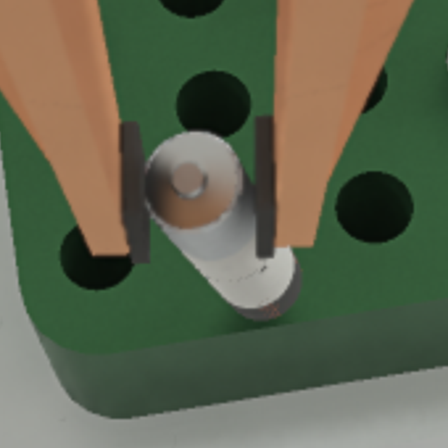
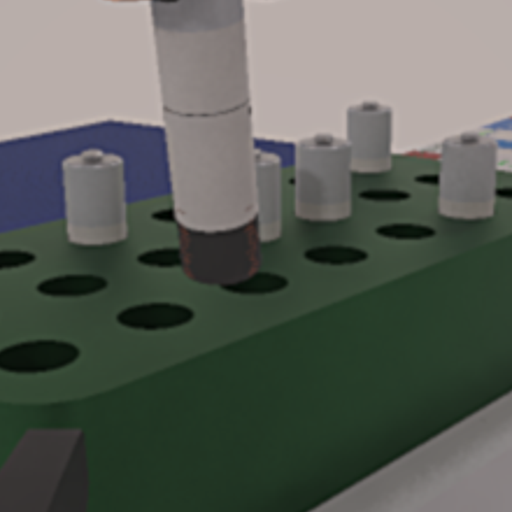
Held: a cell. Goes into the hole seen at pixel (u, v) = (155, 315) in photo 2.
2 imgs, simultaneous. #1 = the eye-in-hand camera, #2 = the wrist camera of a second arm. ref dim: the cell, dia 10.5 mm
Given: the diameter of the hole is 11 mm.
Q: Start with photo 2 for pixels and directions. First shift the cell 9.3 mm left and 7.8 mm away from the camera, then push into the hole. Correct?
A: Not yet. Tilt the cell's back end 4° right and 13° away from the camera, pivoting on its tip. Then make that move, and push it straight in.
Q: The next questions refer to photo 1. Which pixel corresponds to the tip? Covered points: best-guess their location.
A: x=263, y=281
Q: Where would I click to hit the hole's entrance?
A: x=235, y=230
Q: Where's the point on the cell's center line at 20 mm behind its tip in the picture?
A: x=235, y=243
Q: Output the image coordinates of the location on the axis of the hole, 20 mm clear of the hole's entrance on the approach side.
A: x=233, y=165
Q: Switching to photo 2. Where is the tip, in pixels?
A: x=222, y=266
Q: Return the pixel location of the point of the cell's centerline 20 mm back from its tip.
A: x=208, y=124
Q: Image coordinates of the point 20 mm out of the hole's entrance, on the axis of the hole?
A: x=149, y=176
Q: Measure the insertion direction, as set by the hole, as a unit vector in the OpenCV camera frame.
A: [0.01, 0.95, 0.32]
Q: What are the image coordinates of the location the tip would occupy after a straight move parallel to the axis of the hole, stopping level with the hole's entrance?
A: x=223, y=333
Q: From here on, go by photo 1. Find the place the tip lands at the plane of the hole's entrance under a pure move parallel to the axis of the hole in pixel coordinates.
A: x=262, y=307
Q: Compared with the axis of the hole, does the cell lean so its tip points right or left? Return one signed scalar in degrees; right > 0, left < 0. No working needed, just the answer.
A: 10
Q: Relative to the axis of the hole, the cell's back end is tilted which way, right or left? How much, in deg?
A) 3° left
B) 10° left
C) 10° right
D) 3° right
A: B
